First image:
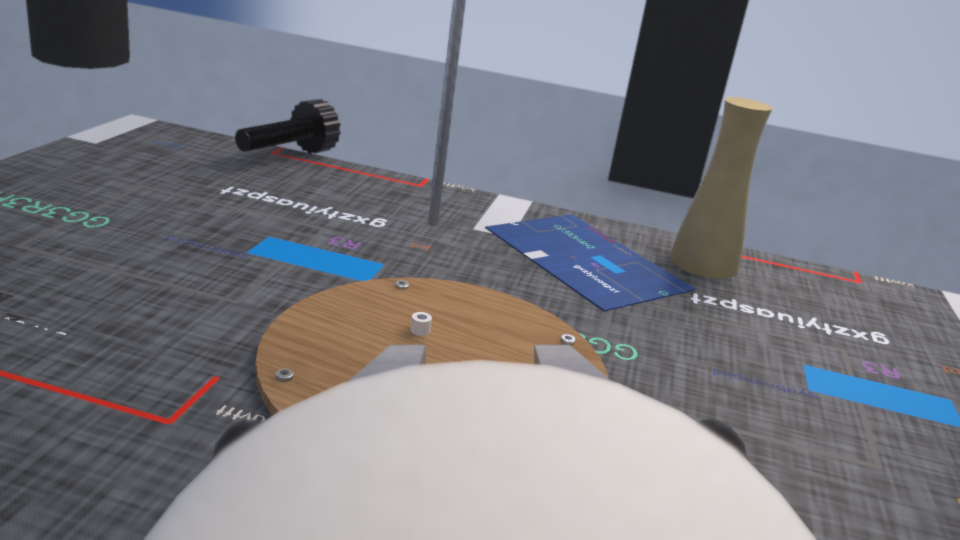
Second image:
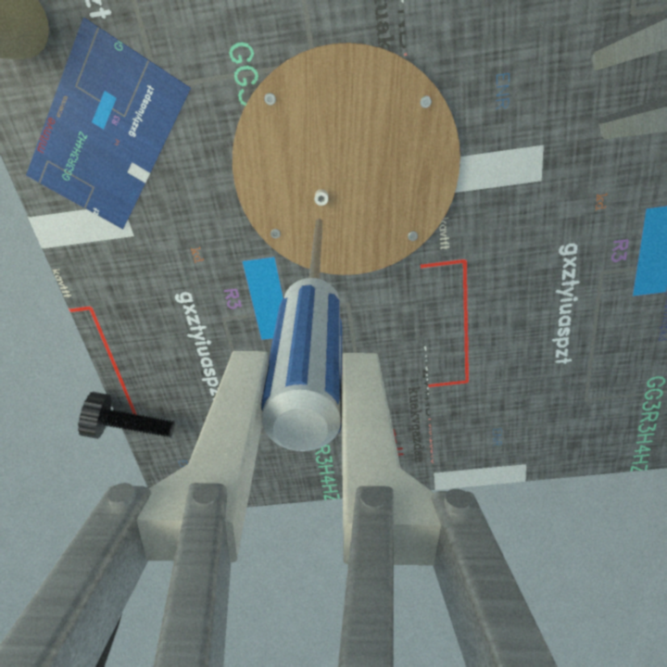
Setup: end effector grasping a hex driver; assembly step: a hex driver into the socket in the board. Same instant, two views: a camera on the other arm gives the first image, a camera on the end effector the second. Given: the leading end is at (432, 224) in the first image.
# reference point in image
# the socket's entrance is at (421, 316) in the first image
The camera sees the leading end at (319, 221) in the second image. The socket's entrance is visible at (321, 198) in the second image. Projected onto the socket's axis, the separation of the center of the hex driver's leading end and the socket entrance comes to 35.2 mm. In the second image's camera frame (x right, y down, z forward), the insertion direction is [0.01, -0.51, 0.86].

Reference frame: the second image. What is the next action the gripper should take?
It's lined up and straight, so push it straight in.
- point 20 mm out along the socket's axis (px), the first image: (427, 265)
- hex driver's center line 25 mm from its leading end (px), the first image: (441, 152)
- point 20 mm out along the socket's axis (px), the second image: (320, 211)
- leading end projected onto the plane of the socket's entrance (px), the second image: (321, 198)
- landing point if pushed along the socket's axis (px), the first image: (421, 316)
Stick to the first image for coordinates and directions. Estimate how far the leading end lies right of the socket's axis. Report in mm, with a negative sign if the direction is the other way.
0.0
